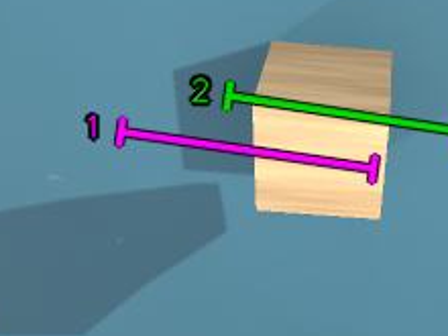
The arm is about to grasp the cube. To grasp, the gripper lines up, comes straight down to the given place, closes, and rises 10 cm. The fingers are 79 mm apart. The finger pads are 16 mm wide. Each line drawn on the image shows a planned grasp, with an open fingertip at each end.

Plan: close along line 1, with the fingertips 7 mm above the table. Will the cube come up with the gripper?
No
